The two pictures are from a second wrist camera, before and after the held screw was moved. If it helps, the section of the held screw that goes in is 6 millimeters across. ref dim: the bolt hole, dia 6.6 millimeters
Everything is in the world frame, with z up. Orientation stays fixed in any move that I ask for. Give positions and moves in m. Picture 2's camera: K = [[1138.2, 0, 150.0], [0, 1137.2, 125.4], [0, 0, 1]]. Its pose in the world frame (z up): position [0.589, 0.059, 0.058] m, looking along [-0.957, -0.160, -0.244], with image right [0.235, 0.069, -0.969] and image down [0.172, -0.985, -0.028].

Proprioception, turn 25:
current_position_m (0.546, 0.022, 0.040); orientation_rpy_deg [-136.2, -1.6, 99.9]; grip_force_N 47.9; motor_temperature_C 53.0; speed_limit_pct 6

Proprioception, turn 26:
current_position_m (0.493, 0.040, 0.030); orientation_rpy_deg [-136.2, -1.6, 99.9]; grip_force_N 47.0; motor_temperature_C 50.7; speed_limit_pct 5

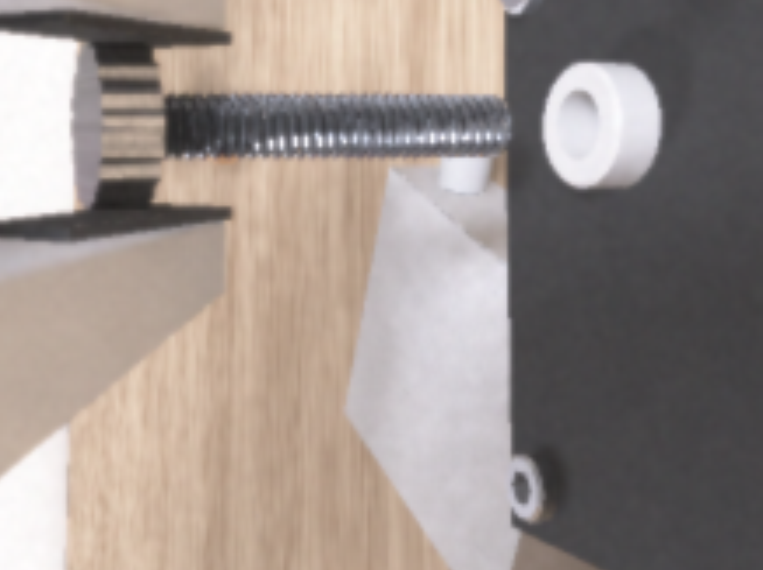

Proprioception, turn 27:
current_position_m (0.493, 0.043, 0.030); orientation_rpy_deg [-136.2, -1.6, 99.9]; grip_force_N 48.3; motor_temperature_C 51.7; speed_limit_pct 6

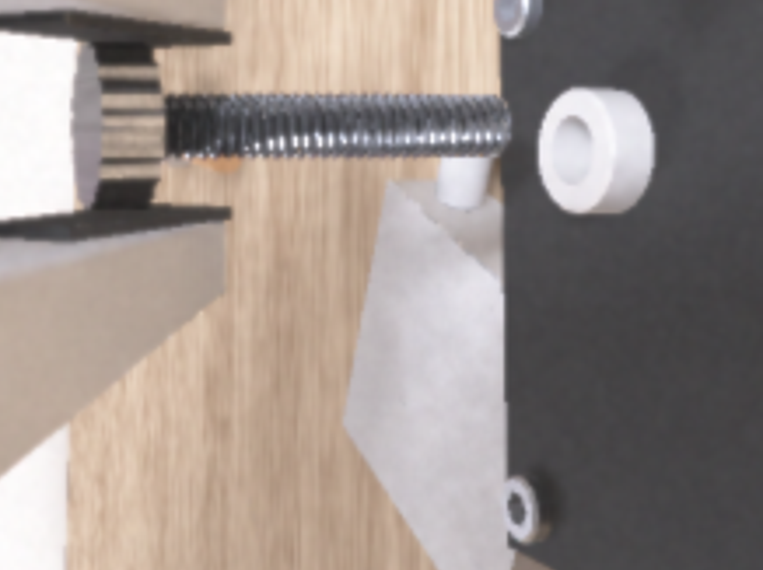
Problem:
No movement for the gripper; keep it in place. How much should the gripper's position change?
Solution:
(0.000, 0.000, 0.000)
